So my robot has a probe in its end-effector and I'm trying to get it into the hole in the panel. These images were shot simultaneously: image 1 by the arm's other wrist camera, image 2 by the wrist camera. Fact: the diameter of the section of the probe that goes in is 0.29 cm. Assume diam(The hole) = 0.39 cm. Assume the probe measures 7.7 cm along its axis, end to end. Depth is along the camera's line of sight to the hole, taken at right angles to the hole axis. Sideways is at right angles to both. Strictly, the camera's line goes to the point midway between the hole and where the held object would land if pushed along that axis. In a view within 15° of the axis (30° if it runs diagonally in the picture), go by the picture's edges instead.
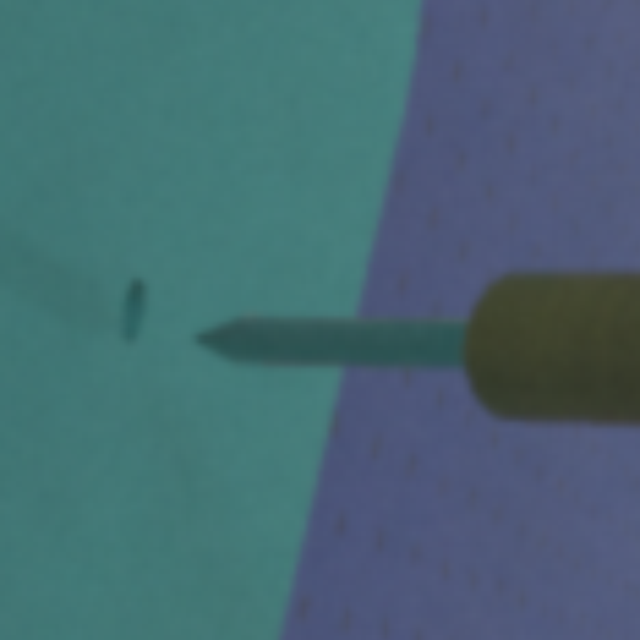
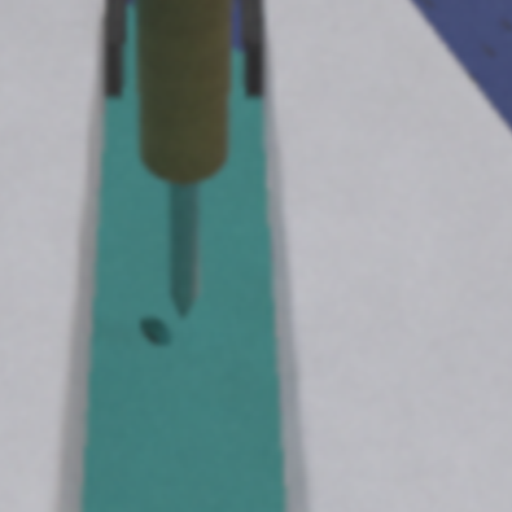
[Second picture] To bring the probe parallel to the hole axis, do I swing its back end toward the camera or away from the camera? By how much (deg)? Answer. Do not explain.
28° away
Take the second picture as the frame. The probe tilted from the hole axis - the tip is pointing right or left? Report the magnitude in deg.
21° right
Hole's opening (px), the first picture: (133, 310)
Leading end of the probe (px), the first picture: (196, 339)
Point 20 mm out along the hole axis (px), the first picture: (453, 331)
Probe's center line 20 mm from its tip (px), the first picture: (420, 343)
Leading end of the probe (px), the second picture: (183, 317)
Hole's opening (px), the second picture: (156, 331)
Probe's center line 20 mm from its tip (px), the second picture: (183, 199)
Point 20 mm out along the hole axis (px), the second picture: (260, 203)
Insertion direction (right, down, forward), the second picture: [-0.52, 0.73, 0.44]
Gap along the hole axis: 4.1 mm
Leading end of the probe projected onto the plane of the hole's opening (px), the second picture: (163, 342)
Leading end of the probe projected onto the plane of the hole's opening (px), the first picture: (130, 334)
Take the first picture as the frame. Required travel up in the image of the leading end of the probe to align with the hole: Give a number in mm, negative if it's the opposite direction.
1.5
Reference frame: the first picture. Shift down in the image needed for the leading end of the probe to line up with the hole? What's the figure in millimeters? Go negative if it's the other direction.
-1.5
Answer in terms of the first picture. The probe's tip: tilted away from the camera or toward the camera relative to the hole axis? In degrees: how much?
34° away
